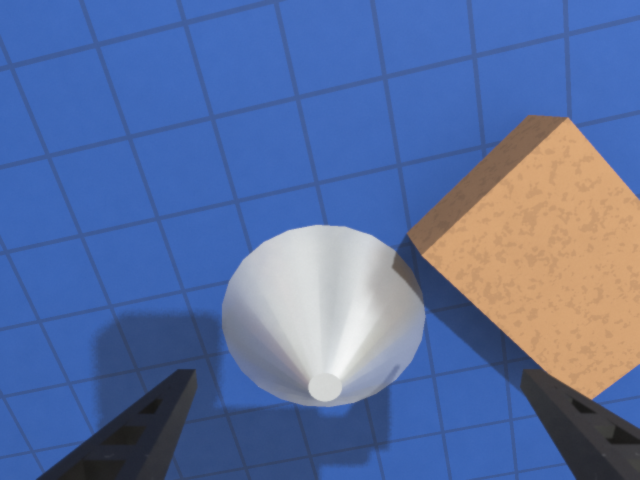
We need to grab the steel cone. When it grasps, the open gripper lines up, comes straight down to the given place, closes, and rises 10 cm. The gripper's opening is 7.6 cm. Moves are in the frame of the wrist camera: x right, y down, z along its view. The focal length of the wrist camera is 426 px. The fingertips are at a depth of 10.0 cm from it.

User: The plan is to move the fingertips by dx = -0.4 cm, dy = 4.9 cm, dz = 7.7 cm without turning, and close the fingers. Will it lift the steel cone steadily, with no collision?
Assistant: No

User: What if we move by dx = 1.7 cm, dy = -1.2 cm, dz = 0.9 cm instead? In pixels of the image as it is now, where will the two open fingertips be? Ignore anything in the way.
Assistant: [272, 319] and [568, 319]
